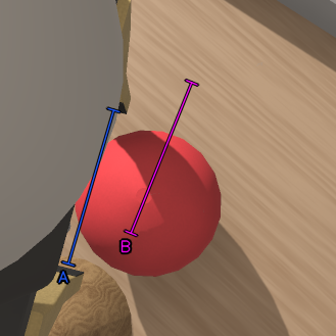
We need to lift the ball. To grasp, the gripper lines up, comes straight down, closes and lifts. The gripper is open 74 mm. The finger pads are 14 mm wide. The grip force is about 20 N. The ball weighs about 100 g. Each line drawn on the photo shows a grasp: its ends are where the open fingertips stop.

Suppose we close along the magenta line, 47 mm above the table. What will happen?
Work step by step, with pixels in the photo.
Open fingertips: (130, 233) and (191, 82)
Way in: a finger hits the ball at (124, 232).
Answer: A finger hits the ball on the way in.
